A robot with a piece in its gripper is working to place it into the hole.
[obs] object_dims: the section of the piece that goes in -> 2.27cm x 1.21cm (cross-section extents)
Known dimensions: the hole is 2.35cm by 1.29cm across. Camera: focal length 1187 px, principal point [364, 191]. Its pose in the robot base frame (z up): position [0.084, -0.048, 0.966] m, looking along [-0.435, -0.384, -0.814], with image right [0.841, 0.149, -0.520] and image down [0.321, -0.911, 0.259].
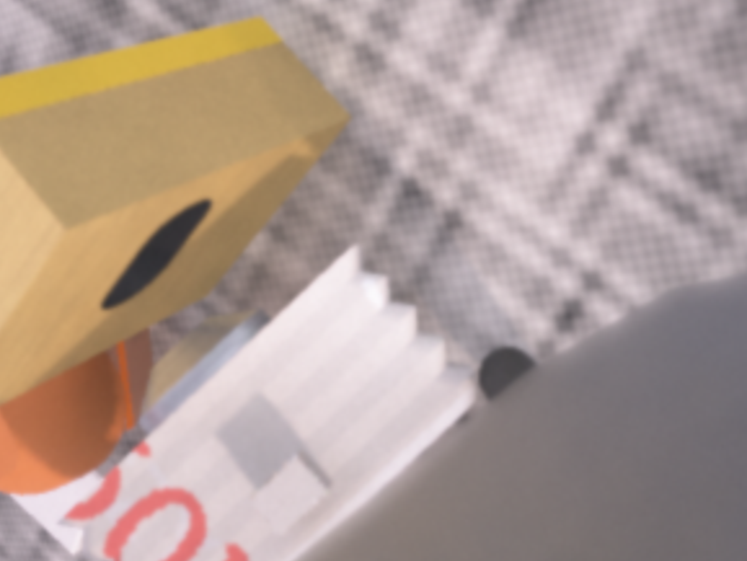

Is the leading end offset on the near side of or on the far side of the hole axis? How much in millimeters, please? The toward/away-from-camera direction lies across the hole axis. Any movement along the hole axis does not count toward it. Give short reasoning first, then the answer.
Leading end at [181, 343], hole at [156, 255]
Gap along the axis ≈ 10.4 mm
Pushed straight in, it lands at [134, 286]
Its miss has a component of 10.0 px to the far side
Scale that way ≈ 1.86 px/mm
Offset = 10.0 / 1.86 = 5.4 mm
=> 5.4 mm to the far side

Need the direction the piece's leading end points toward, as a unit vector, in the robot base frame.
[-0.85, 0.53, 0.09]

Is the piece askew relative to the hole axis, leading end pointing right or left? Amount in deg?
2 deg left

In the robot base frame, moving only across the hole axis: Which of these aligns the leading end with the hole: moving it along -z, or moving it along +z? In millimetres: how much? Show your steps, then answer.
Move right ≈ 5.0 mm, along [0.35, 0.62, -0.70]
Move to the far side ≈ -5.3 mm, along [-0.35, -0.61, -0.71]
z: 5.0 × -0.7 + -5.3 × -0.71 = 0.3 mm
=> 0.3 mm +z

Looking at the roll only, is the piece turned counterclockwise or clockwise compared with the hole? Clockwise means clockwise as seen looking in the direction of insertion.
clockwise

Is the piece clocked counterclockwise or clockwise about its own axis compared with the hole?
clockwise

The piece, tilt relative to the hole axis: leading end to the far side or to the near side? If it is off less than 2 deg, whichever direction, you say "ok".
near side

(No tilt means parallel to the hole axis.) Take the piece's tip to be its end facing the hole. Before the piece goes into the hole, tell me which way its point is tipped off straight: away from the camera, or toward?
Toward

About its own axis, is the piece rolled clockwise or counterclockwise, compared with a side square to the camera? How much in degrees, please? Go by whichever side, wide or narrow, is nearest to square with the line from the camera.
11 deg counterclockwise

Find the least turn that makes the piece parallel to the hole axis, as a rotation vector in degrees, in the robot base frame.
[-2, -4, 2]

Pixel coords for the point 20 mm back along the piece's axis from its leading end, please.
[279, 452]

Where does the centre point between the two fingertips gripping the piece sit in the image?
[364, 549]

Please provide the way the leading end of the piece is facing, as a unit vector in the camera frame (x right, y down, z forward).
[-0.68, -0.73, 0.10]

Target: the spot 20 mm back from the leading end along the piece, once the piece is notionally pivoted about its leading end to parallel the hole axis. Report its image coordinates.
[275, 456]
